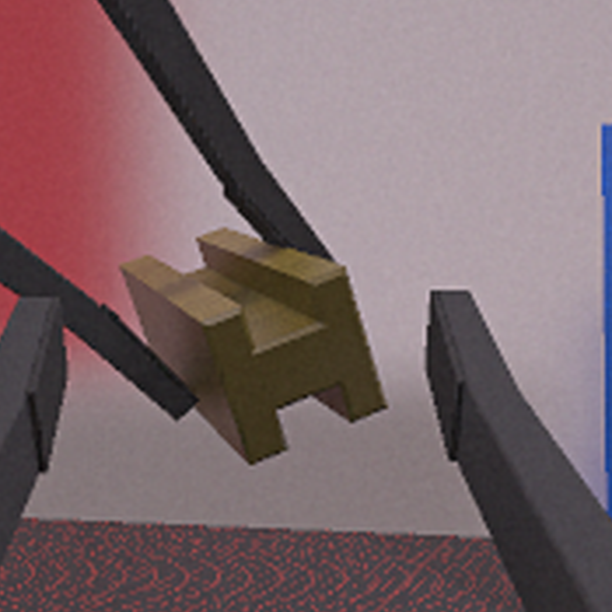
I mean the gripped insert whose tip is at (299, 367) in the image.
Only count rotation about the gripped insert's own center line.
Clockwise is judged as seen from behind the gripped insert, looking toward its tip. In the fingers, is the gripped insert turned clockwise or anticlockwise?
anticlockwise

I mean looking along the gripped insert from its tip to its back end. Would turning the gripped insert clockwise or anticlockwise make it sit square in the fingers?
anticlockwise
